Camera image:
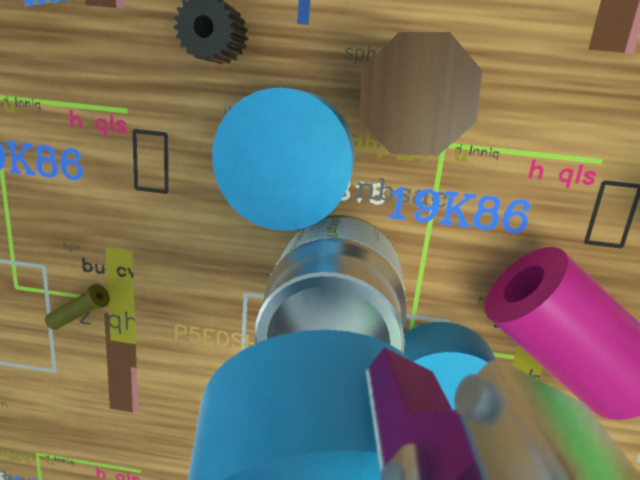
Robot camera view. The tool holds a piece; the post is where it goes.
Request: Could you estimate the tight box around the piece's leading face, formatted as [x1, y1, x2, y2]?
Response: [201, 328, 424, 470]
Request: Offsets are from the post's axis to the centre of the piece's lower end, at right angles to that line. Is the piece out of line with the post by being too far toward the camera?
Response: Yes
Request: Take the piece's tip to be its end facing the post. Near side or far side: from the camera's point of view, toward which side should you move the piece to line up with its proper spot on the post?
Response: Far side
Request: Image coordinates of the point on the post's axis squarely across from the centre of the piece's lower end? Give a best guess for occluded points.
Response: (313, 427)
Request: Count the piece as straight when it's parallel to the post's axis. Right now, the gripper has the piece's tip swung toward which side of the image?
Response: Left
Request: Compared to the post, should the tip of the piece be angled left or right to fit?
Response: Right.
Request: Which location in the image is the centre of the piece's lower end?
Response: (315, 409)
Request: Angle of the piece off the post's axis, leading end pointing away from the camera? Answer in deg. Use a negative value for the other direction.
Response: -15
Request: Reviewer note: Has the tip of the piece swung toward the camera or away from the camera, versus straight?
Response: The tip has swung 15° toward the camera.
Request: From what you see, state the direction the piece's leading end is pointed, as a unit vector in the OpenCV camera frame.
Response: [-0.08, -0.55, 0.83]
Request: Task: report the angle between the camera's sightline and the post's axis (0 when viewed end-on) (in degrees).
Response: 31
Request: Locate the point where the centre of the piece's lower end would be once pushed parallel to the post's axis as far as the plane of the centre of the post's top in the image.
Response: (329, 329)
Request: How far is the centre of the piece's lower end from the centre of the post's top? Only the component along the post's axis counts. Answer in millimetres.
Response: 38 mm
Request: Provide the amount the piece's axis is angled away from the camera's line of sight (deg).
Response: 54
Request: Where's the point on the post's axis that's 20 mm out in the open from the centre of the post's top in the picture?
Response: (321, 382)
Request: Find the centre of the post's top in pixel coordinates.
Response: (327, 343)
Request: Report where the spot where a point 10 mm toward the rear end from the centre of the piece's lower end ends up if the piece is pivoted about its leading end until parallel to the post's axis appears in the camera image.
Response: (309, 441)
